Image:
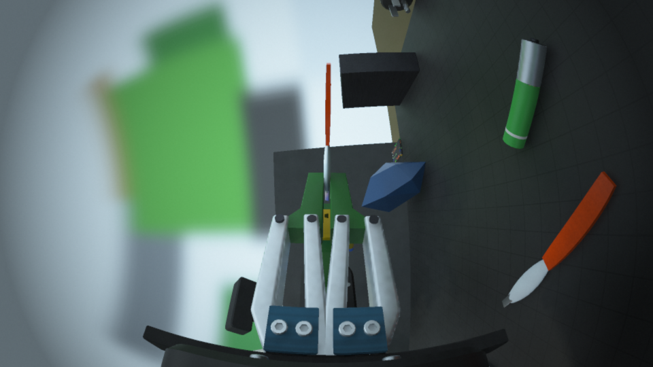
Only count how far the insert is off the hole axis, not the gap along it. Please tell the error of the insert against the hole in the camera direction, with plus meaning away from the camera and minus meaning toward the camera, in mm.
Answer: +2 mm

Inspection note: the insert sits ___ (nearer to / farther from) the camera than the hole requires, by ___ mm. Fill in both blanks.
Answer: Farther from, 2 mm

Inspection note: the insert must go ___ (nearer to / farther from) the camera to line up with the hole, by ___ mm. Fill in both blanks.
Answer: Nearer to, 2 mm
